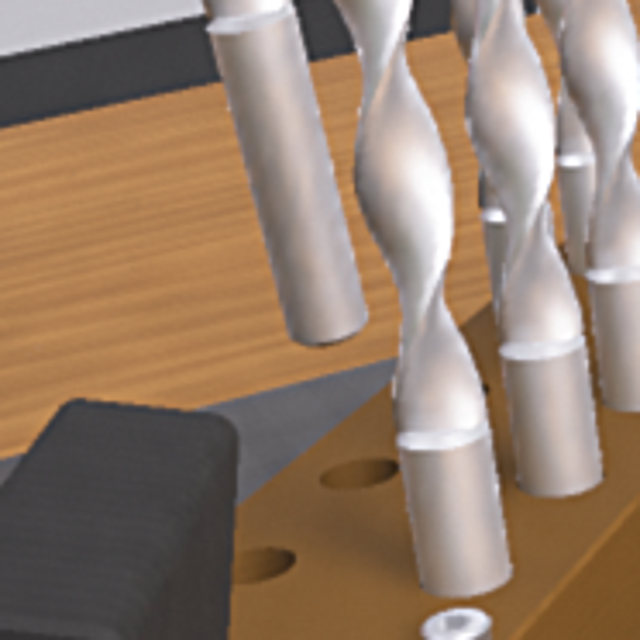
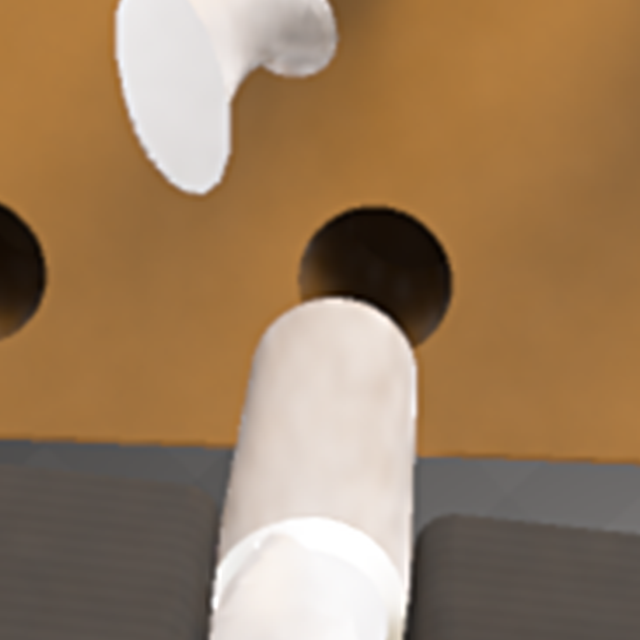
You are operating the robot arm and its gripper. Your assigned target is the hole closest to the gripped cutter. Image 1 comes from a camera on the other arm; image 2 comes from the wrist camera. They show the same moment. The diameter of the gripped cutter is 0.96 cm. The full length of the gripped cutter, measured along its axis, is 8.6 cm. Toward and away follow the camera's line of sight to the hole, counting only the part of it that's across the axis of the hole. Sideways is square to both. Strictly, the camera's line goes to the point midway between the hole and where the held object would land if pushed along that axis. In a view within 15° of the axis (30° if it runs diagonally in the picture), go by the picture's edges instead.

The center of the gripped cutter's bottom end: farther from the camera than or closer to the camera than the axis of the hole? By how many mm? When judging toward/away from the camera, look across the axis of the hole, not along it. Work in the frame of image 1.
0 mm
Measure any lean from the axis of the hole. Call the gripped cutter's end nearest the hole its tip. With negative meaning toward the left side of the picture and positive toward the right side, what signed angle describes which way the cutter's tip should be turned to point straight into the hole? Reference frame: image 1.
-4°
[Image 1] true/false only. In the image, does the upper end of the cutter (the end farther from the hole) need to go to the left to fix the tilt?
false
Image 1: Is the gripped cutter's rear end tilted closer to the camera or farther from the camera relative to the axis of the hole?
Closer
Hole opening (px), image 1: (359, 473)
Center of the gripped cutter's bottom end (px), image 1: (330, 333)
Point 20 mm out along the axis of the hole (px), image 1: (331, 313)
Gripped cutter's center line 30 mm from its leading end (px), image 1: (268, 85)
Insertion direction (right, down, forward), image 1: [0.15, 0.91, 0.39]
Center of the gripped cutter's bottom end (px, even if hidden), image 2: (334, 374)
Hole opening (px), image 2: (375, 282)
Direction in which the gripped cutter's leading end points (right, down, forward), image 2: [0.09, -0.38, 0.92]
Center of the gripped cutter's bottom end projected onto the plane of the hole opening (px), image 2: (374, 292)
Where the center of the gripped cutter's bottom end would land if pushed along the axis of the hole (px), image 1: (355, 473)
